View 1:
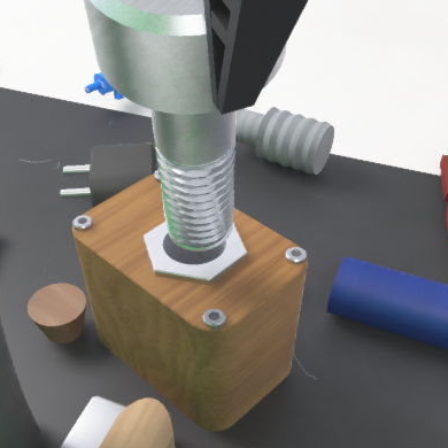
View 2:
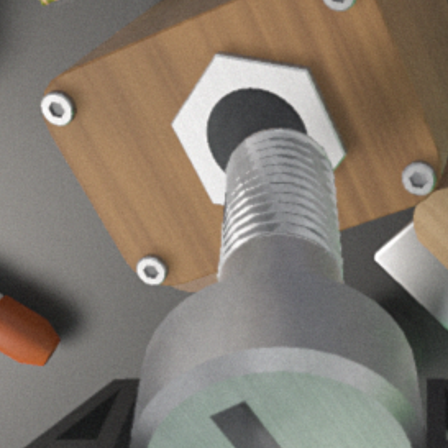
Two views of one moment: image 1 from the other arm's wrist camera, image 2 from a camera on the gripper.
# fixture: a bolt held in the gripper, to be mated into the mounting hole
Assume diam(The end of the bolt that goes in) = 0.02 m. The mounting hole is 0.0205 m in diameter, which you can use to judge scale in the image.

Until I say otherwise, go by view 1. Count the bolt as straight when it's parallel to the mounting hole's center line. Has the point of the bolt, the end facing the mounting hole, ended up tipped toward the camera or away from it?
Away from it
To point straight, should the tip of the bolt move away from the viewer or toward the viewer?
toward
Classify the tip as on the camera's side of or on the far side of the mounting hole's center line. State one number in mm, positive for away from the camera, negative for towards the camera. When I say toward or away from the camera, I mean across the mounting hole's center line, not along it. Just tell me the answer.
-8
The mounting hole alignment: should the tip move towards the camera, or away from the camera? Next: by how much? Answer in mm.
8 mm away
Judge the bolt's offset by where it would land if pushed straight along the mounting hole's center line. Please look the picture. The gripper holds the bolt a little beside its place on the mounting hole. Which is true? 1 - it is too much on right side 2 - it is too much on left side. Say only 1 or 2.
1
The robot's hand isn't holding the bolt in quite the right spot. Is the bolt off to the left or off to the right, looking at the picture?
It's off to the right.
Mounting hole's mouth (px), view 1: (194, 242)
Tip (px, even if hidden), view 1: (199, 224)
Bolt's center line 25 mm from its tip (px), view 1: (196, 166)
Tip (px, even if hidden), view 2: (280, 176)
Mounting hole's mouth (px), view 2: (257, 140)
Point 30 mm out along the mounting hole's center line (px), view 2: (210, 202)
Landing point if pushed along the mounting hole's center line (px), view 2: (299, 148)
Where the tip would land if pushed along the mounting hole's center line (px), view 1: (200, 259)
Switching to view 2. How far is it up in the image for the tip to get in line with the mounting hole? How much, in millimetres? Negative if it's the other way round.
1
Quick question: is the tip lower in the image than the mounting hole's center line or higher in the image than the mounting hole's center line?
Lower
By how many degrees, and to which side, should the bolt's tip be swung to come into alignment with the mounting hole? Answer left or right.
14 degrees, right
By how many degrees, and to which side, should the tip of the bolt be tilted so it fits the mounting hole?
14° to the right
